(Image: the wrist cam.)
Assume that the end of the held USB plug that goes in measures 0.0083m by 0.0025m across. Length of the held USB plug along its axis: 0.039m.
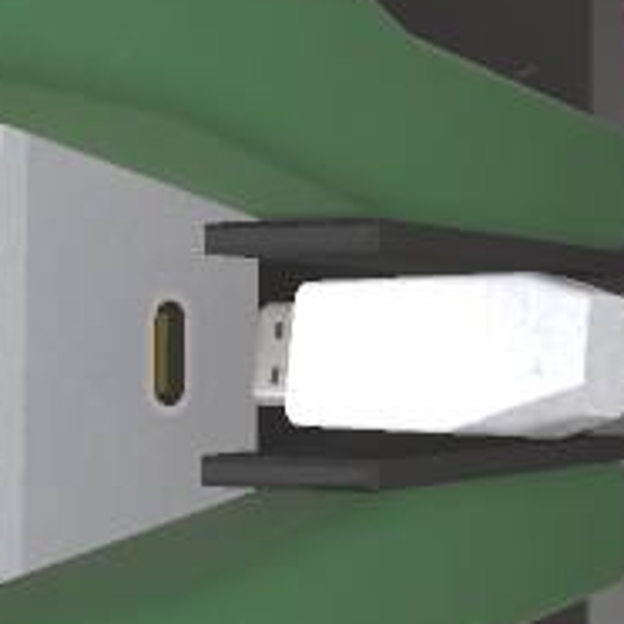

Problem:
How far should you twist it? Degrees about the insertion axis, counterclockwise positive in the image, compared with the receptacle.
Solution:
+5.4

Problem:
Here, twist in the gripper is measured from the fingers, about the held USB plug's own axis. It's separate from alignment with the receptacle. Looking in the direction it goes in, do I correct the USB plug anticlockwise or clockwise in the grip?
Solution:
anticlockwise

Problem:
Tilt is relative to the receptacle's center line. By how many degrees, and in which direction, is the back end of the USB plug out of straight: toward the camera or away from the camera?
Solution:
9.7°, toward the camera

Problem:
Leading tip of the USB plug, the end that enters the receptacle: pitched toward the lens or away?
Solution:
Away
